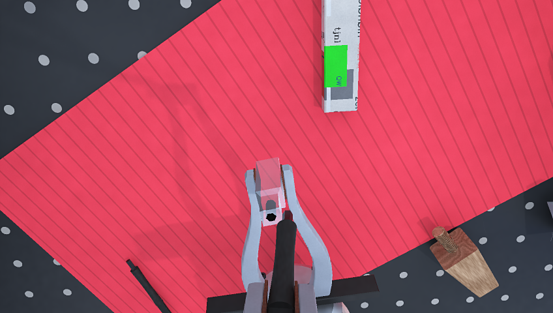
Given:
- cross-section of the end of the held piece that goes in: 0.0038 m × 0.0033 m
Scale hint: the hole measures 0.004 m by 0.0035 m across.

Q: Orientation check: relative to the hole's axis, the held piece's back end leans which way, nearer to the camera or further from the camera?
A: nearer

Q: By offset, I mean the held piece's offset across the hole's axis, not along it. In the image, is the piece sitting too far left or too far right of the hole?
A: Right

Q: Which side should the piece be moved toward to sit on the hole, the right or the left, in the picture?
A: left

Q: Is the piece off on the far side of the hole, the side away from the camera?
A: No

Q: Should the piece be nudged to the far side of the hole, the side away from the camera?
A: Yes

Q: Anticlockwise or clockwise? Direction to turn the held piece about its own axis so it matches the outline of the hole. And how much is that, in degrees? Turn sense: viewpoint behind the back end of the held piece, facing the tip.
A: Unclear from this view: probably between 6° clockwise and 22° anticlockwise. I'd look again from closer, or from another side.

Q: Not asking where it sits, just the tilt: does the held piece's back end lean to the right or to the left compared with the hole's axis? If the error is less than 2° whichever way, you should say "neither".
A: left

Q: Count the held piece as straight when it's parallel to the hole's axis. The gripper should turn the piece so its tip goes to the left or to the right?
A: So the tip goes to the left.
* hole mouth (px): (271, 217)
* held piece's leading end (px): (287, 214)
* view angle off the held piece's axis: 29°
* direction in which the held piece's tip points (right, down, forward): [0.06, -0.34, 0.94]
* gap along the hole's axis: 2 mm
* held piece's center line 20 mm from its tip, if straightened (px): (291, 250)
